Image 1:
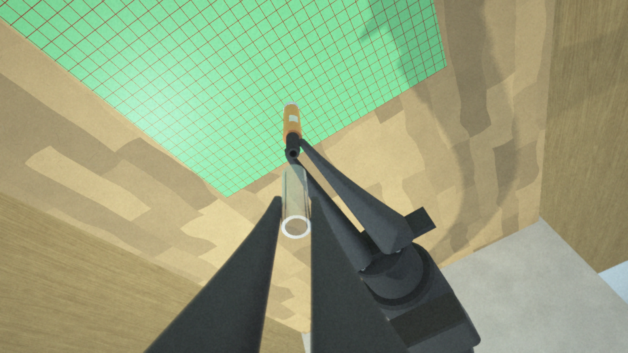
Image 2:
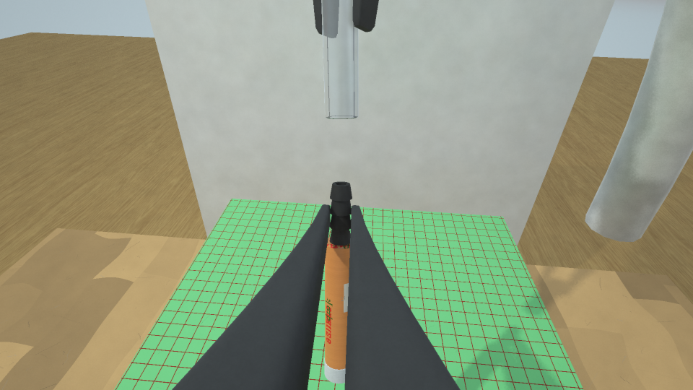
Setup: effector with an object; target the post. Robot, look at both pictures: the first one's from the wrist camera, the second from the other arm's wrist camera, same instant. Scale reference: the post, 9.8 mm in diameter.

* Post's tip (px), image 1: (293, 153)
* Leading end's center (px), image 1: (294, 174)
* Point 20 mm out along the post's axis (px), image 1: (293, 167)
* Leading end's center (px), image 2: (341, 117)
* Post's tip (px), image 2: (341, 183)
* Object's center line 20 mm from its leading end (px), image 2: (340, 64)
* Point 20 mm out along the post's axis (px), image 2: (341, 136)
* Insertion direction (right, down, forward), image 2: [-0.02, 0.96, 0.29]
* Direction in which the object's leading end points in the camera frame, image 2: [0.01, 0.95, 0.33]
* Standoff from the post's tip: 28 mm
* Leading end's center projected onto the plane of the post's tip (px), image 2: (340, 183)
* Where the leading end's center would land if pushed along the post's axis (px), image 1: (293, 154)

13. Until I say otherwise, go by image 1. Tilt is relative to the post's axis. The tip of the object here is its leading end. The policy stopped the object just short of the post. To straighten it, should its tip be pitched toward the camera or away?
Its tip should be pitched away from the camera.
